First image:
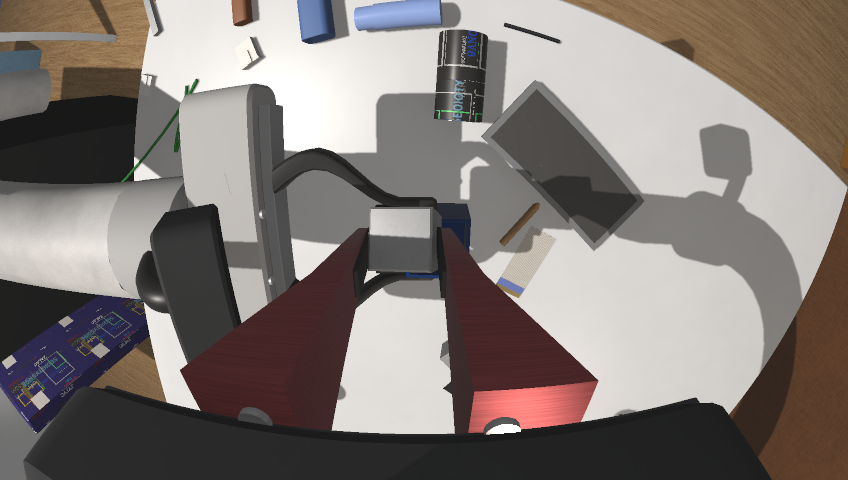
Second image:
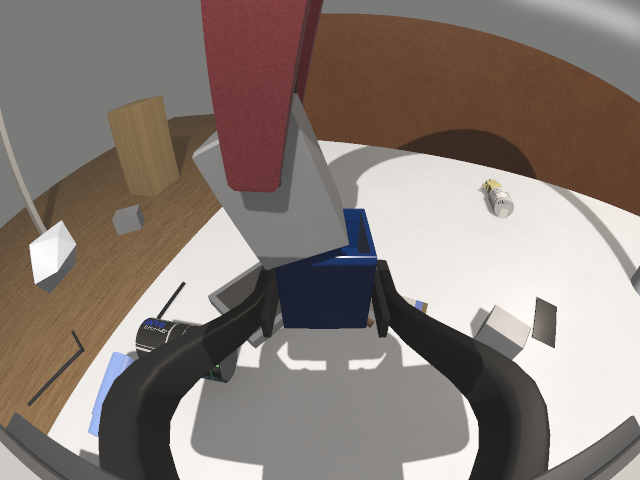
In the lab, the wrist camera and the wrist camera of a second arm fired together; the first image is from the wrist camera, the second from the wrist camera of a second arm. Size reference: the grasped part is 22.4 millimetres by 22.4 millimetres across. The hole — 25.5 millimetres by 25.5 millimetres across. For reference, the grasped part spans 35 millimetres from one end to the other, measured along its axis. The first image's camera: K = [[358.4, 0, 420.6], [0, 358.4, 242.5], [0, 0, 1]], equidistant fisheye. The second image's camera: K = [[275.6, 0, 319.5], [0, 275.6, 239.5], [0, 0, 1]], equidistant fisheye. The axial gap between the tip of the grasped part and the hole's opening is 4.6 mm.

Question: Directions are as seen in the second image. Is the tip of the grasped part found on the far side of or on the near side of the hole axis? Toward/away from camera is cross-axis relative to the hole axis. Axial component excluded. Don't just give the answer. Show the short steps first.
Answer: The second image: tip at [307, 232], hole at [325, 229]
The first image: tip at [416, 241], hole at [437, 249]
Let g be the gap along the axis, d the offset away from the second image's camera, and s the offset to the right in the second image
s ≈ -5.3 mm
In the second image it looks -1.1 mm out along the axis: 0.85 g + 0.53 d + 0.02 s = -1.1
In the first image it looks -9.7 mm across the axis (right is positive): 1.0 d + 0.08 s = -9.7
Solving: g = 4.6 mm, d = -9.3 mm
Answer: near side
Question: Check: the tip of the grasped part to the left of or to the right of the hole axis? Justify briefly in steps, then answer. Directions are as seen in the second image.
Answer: Tip at [307, 232], hole at [325, 229]
Gap along the axis ≈ 4.6 mm
Pushed straight in, it lands at [307, 246]
Its miss has a component of 17.6 px left
Scale that way ≈ 3.31 px/mm
Offset = 17.6 / 3.31 = 5.3 mm
Answer: left
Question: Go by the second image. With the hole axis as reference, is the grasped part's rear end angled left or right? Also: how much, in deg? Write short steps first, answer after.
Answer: Tip at [307, 232]
10 mm back along its center line: [292, 204]
If it were straight, that would be at [305, 200]
The difference has a component of 13.4 px left
At about 3.83 px/mm, that's 13.4 / 3.83 = 3.5 mm
Its rear end leans asin(3.5 / 10) = 20° that way, so its tip points right
Answer: 20° left
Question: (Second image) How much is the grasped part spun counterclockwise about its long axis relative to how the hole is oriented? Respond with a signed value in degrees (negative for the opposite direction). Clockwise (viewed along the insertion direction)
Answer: 1
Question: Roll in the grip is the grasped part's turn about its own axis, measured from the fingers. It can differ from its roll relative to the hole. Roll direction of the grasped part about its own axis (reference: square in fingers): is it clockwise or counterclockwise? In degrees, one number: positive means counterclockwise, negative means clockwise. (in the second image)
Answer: -1
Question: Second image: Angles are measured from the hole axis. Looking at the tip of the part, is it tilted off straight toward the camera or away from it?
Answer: Away
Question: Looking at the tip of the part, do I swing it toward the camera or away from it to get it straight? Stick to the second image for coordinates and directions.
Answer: Toward
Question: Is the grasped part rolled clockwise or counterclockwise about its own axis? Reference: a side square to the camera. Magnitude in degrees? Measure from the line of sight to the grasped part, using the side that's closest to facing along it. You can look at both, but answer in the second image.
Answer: 17° clockwise
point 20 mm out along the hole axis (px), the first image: [436, 267]
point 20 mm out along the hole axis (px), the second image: [325, 168]
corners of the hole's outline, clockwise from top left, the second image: [289, 210], [360, 210], [370, 252], [279, 253]
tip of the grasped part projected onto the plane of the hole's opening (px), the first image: [416, 238]
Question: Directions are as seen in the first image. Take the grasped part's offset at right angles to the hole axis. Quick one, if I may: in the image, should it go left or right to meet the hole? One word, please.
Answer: right
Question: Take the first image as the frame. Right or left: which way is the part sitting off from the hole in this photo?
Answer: left
